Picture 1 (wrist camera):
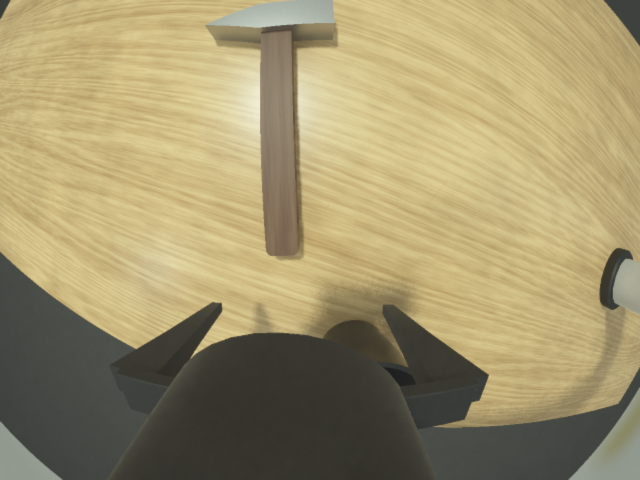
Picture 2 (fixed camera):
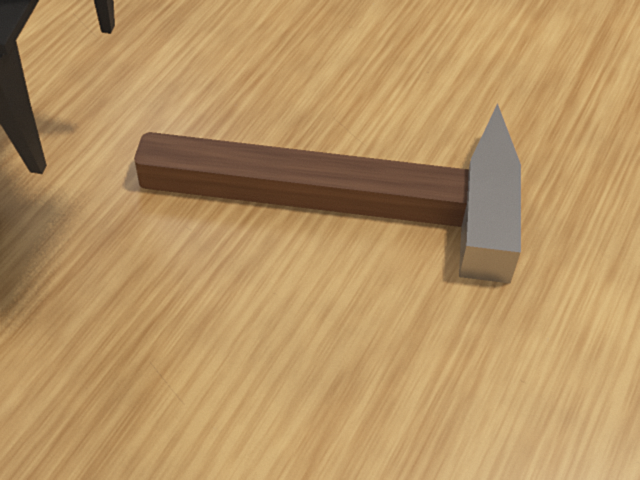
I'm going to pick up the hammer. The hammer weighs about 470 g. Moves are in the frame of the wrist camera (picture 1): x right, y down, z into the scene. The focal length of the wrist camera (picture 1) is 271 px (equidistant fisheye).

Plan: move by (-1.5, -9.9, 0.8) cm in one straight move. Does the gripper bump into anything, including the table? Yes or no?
No

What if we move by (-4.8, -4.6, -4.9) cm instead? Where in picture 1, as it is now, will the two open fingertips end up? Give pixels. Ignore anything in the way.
(100, 225) and (289, 222)

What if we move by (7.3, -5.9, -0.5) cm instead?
(349, 202) and (494, 209)
